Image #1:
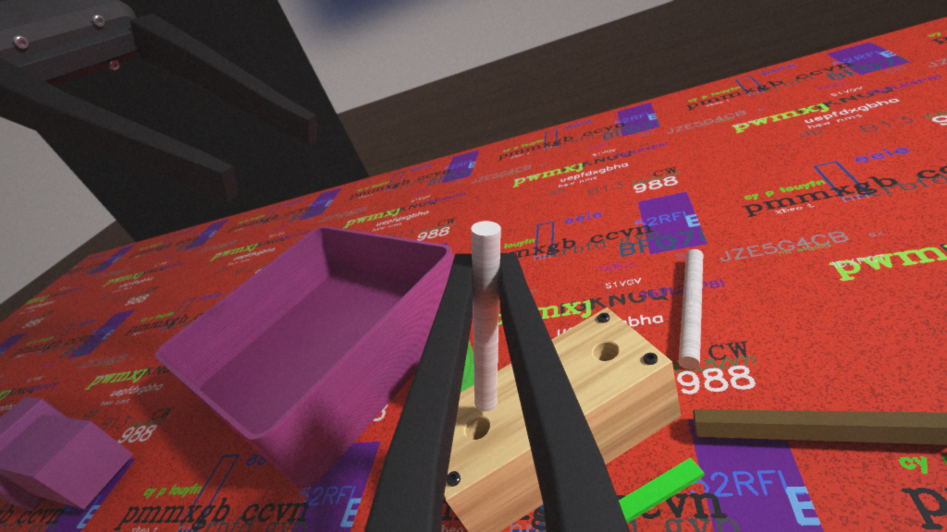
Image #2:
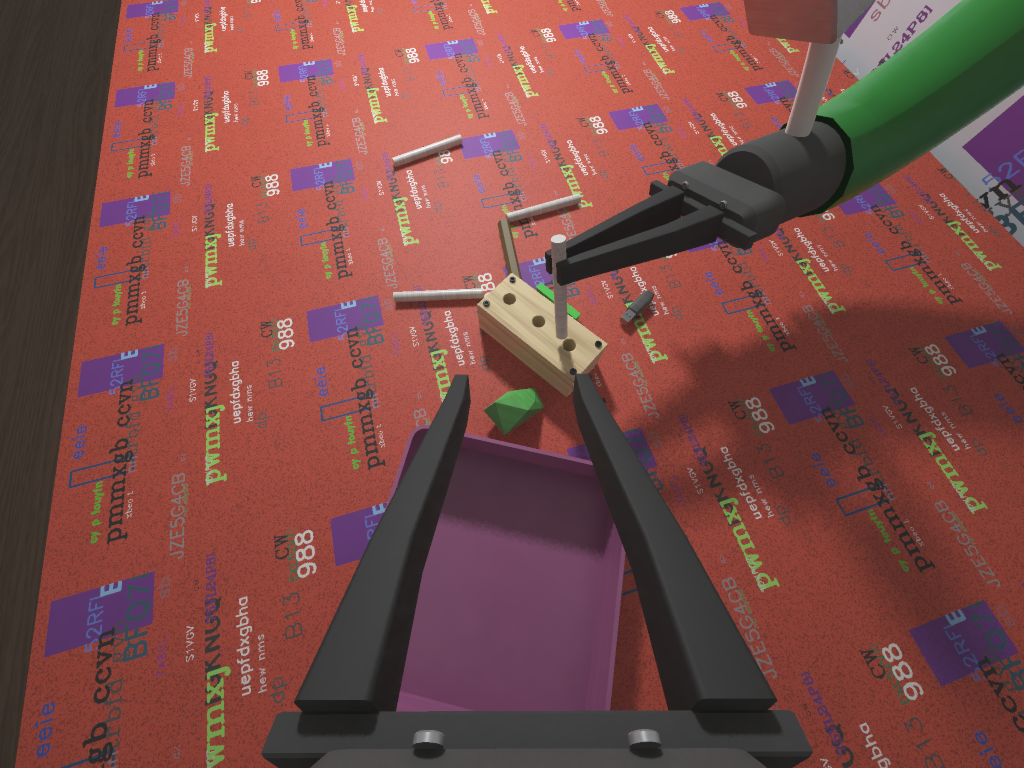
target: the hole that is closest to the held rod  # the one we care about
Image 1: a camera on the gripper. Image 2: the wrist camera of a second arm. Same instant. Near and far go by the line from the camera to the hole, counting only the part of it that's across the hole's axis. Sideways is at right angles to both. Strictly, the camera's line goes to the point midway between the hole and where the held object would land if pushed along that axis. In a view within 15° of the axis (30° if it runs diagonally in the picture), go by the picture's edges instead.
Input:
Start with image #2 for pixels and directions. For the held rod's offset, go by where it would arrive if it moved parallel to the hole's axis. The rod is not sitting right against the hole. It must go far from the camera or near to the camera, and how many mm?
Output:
Near to the camera, by 1.5 mm.

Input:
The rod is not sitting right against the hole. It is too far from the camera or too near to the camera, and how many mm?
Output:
Too far from the camera, by 1.5 mm.

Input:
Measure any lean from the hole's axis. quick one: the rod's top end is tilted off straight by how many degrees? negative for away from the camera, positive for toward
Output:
-13°

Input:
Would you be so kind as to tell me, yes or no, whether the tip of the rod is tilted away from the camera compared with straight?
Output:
No

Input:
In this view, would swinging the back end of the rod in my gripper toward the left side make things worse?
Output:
Yes

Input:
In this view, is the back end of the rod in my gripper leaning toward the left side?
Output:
Yes
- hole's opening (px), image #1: (476, 427)
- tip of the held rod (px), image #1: (485, 402)
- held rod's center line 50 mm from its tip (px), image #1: (485, 303)
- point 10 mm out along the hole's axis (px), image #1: (468, 412)
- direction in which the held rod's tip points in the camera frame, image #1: [0.01, 0.83, 0.56]
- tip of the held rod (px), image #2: (561, 335)
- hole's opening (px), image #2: (569, 345)
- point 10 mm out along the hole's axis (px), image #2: (571, 338)
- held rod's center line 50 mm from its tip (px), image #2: (559, 279)
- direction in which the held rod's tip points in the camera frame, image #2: [0.13, 0.62, 0.78]
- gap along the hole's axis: 8.1 mm
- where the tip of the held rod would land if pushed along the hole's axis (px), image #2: (560, 340)
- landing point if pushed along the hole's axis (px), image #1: (492, 414)
